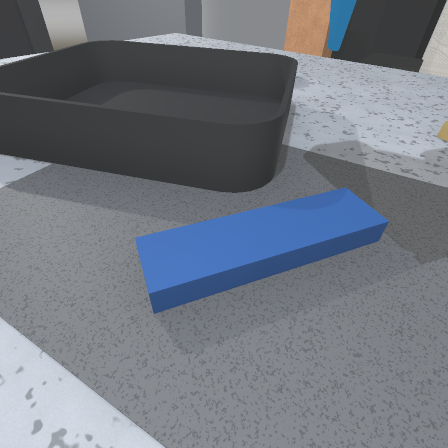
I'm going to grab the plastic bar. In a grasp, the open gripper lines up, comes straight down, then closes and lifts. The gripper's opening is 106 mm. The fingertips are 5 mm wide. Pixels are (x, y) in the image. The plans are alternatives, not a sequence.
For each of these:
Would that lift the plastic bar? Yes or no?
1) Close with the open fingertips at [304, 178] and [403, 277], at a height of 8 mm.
Yes
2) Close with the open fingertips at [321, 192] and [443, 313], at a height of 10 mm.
Yes
